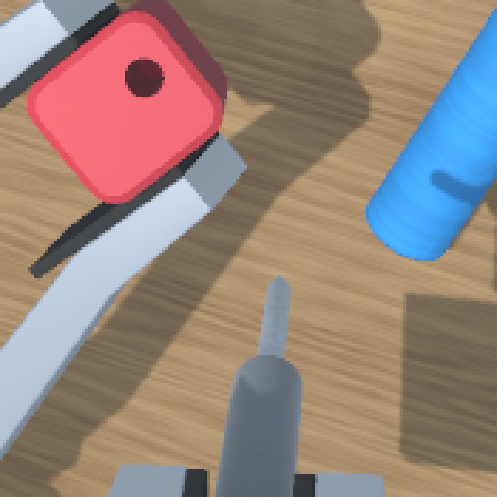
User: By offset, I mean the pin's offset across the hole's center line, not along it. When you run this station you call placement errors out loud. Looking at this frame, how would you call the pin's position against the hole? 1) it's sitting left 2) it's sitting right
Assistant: 2

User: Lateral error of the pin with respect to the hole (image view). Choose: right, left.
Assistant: Right

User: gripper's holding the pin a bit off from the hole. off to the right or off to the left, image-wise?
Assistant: to the right

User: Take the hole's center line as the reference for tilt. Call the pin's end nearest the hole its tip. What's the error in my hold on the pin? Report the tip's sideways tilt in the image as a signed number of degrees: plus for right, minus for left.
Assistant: 2.9°

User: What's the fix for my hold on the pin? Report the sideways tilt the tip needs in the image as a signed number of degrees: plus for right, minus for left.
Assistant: -2.9°

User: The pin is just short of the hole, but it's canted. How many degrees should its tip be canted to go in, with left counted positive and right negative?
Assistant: +2.9°

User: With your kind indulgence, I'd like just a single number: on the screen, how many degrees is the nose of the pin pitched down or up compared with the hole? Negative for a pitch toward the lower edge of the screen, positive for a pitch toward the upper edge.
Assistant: +8.6°

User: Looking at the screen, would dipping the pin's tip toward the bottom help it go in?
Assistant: Yes

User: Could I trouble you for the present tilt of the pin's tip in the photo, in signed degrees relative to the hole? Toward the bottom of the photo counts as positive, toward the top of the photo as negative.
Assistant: -8.6°

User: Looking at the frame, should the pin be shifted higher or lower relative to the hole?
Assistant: Higher

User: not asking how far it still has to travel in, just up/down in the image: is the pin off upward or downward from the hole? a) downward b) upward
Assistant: a

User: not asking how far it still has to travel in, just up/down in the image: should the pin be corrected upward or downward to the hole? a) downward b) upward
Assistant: b
